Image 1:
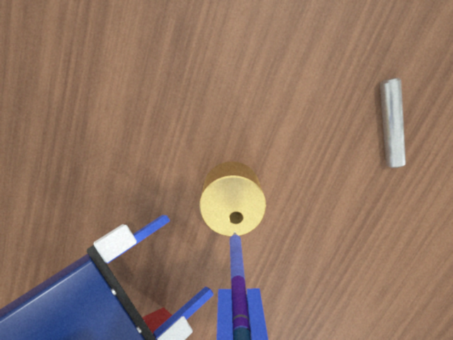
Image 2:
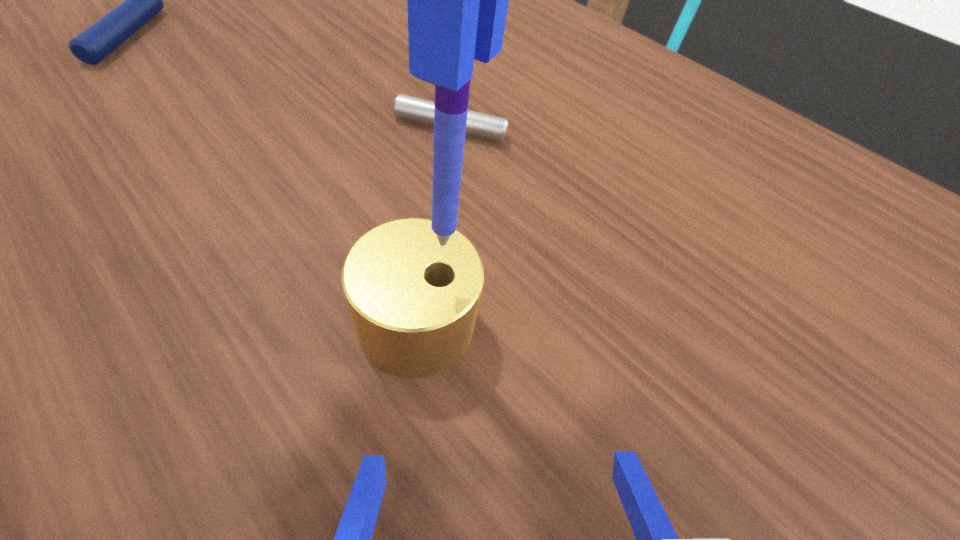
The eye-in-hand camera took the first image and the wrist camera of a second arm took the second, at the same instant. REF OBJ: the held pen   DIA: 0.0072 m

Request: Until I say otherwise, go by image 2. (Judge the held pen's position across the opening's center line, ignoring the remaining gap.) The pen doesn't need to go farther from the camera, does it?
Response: Yes, it does.
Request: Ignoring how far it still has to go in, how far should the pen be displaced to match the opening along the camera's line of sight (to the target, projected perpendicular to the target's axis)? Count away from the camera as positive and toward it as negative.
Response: +2 mm
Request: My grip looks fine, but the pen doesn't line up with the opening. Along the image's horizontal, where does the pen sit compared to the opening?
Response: To the right of it.
